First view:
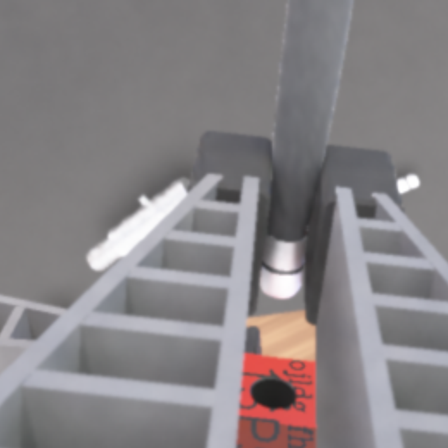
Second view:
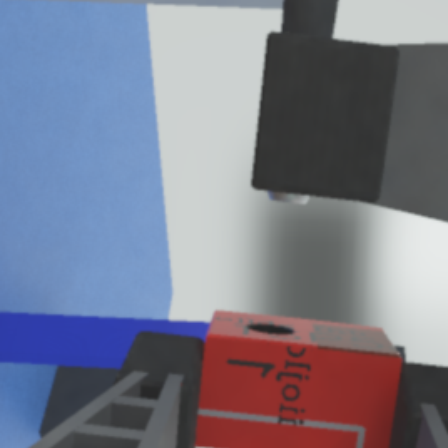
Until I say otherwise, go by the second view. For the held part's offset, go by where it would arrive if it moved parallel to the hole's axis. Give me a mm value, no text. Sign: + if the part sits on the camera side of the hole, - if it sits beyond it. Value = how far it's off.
1.4

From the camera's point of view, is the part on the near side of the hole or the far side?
The near side.

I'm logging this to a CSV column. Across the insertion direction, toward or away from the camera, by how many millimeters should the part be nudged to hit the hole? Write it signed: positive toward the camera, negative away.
-1.4
